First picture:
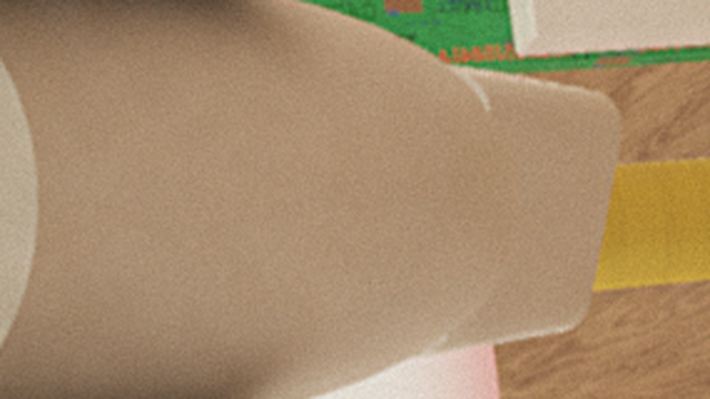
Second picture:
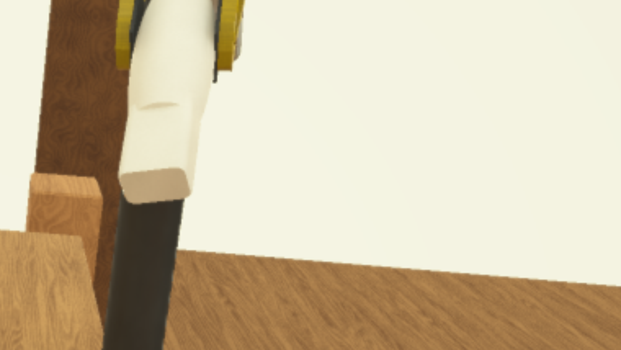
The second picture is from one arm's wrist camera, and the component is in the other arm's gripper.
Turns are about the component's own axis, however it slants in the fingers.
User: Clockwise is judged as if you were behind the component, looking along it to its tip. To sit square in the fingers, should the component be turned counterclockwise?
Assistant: yes

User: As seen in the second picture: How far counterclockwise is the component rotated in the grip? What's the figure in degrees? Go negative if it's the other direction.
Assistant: 12
